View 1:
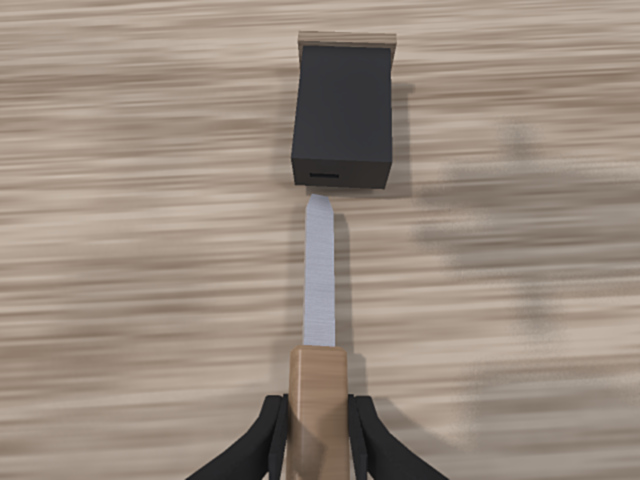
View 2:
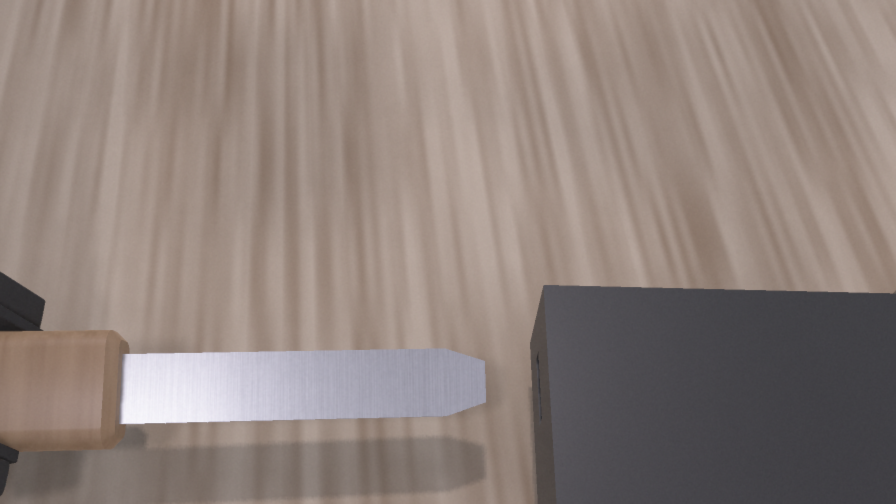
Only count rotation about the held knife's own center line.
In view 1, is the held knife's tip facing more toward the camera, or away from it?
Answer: Away

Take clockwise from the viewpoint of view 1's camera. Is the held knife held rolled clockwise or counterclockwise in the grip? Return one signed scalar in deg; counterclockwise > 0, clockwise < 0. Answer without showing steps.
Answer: -20.1

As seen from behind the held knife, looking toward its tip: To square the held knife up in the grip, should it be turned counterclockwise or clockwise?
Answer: Counterclockwise

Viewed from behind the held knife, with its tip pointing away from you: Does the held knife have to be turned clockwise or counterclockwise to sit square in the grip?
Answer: Counterclockwise
